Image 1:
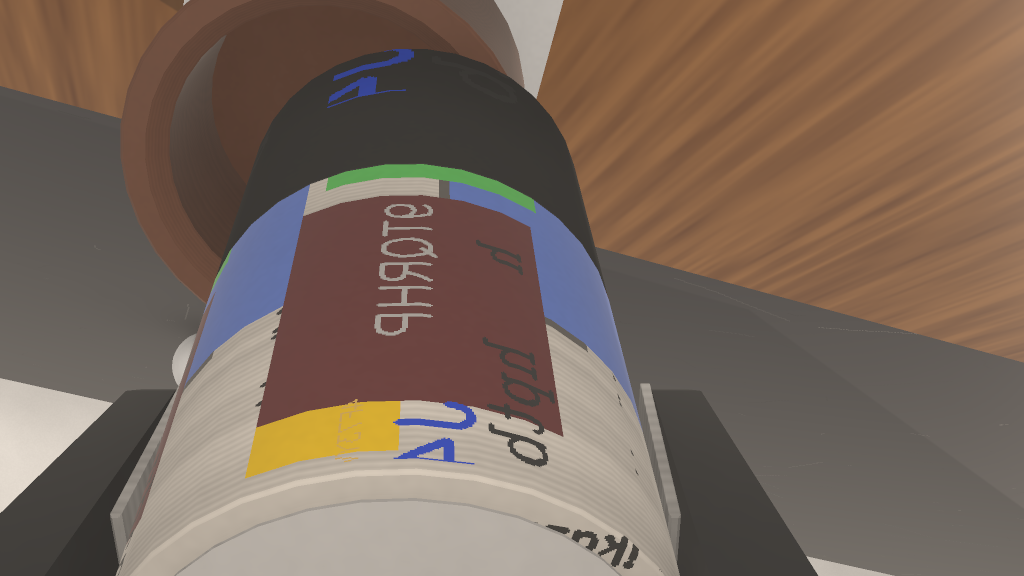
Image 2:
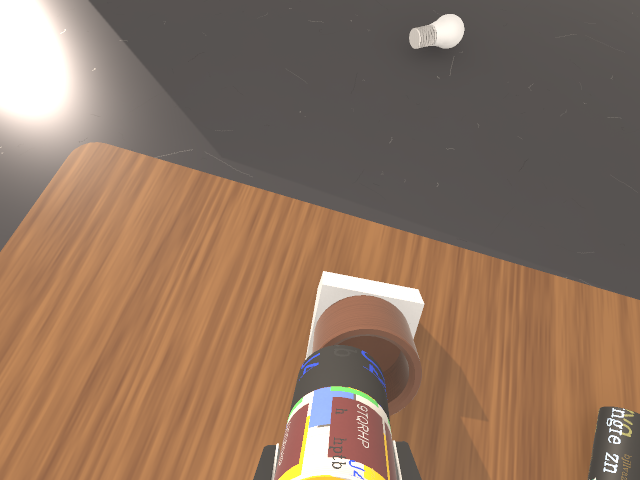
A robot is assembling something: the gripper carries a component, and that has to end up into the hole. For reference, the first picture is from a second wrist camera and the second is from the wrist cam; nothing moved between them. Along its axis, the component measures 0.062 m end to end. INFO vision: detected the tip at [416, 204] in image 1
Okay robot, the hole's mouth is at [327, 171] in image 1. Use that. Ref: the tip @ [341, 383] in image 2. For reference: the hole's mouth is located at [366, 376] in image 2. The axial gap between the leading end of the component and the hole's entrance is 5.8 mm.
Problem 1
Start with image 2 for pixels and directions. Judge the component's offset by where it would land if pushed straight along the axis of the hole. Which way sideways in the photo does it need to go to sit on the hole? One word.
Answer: right
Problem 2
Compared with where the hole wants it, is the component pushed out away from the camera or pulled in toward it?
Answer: Pulled in
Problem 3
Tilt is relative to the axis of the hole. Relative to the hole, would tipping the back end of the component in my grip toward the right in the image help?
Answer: Yes
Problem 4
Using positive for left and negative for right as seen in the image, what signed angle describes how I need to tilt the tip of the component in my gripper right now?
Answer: 2.3°
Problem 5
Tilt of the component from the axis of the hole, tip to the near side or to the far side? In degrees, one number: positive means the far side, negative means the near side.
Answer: 4.7
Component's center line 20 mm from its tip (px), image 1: [412, 308]
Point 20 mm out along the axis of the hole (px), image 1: [297, 250]
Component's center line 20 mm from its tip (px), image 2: [339, 419]
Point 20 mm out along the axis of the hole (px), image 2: [369, 413]
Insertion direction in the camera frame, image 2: [0.03, -0.33, 0.94]
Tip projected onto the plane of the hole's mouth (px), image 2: [340, 374]
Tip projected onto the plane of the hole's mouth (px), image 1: [419, 183]
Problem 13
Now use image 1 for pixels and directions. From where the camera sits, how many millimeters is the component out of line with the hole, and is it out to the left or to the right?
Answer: 9.7 mm, to the right
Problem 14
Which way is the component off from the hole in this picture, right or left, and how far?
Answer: Right, 9.7 mm
